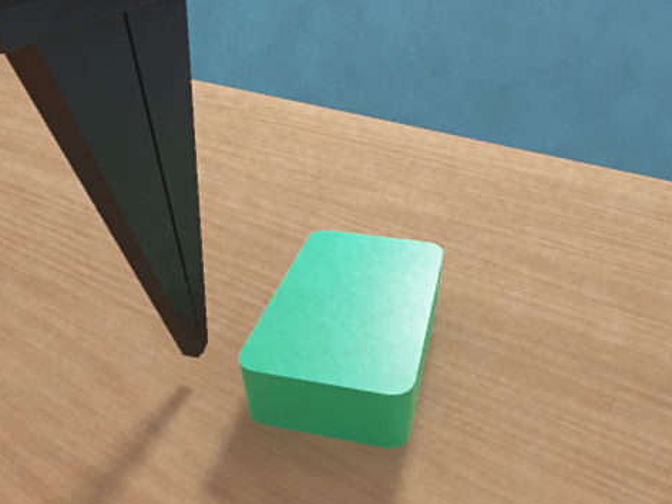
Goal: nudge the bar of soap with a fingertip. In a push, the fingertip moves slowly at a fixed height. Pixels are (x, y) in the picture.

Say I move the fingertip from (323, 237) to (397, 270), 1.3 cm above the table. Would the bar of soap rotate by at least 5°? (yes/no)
yes
